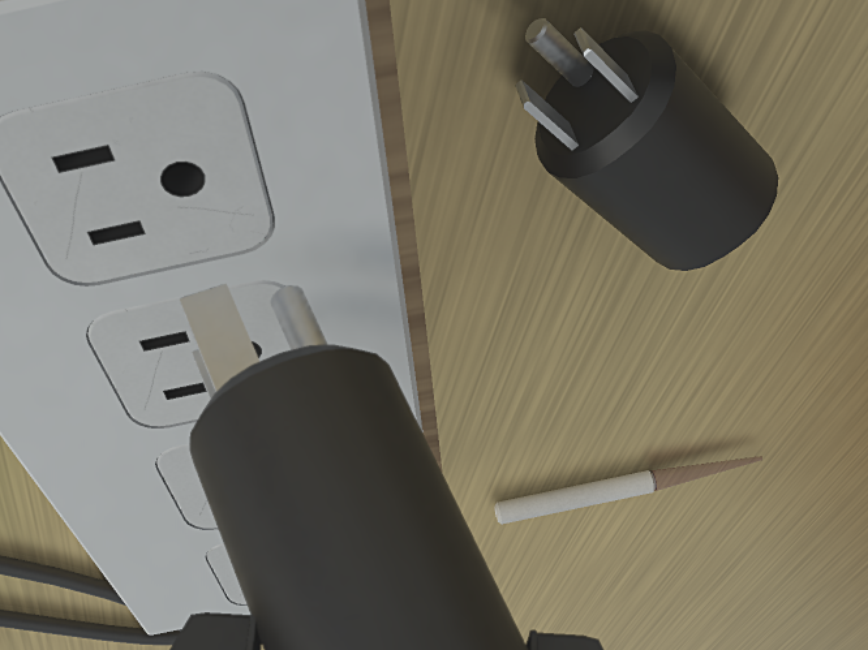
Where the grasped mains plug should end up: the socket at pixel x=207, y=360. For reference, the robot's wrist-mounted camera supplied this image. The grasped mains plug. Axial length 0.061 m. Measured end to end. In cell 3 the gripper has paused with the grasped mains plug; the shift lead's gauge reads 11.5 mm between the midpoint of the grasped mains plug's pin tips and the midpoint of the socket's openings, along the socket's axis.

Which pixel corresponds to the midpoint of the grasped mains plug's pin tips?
[244, 308]
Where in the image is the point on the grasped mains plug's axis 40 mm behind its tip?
[357, 569]
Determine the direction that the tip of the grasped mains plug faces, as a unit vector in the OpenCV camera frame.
[-0.37, -0.84, 0.39]
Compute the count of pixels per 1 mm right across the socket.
6.4
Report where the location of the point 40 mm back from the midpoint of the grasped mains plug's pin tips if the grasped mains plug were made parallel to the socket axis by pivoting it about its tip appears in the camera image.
[278, 568]
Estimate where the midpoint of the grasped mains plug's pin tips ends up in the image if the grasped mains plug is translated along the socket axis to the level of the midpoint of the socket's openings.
[236, 247]
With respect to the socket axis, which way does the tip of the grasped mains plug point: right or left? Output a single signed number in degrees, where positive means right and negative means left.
-14
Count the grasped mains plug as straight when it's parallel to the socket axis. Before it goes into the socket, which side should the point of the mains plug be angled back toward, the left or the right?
It should be angled back toward the right.
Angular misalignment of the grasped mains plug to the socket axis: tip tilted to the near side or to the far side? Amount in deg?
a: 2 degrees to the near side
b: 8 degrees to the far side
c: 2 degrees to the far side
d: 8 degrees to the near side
d
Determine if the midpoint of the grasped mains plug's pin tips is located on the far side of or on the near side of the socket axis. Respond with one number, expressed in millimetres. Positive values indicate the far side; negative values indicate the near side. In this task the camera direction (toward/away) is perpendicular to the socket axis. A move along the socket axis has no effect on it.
-23.4
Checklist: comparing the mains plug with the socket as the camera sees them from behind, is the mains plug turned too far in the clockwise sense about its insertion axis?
Yes
